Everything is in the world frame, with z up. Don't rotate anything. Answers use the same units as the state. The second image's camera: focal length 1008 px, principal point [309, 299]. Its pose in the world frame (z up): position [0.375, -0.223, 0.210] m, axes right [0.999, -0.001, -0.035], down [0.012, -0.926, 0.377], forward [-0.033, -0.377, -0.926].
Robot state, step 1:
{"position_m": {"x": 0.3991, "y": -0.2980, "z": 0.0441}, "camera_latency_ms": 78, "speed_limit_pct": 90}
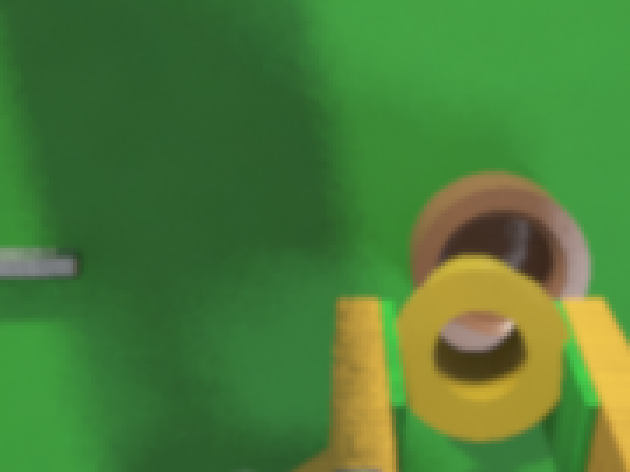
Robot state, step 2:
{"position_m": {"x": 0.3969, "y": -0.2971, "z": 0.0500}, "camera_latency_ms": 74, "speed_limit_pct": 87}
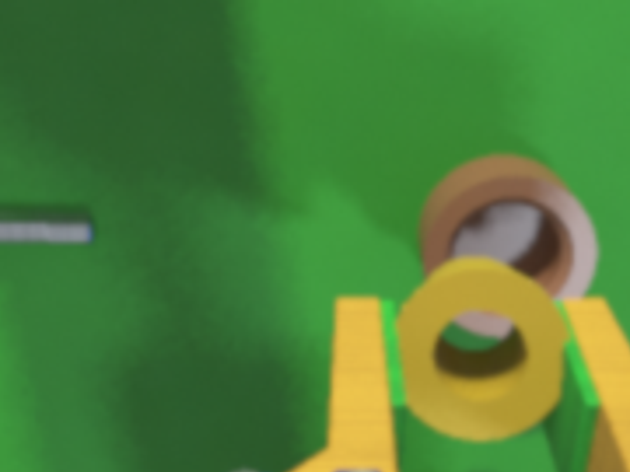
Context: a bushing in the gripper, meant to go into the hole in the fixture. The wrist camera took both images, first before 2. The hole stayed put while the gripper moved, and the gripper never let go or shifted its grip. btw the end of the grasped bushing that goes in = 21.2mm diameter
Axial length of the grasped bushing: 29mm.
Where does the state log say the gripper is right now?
{"x": 0.3969, "y": -0.2971, "z": 0.0500}
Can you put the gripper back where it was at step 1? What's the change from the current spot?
{"x": 0.0022, "y": -0.0009, "z": -0.0059}
